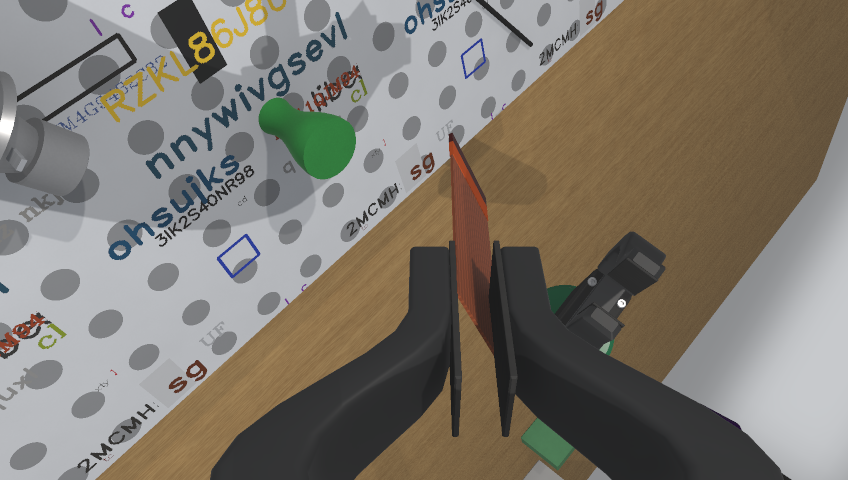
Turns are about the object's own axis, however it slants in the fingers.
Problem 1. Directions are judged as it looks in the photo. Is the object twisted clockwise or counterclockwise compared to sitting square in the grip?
Counterclockwise
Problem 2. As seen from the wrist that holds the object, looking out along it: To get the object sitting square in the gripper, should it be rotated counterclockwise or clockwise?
Clockwise
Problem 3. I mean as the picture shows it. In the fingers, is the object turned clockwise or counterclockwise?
Counterclockwise
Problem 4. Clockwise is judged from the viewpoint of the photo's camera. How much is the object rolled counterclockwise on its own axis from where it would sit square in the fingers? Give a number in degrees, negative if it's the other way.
26
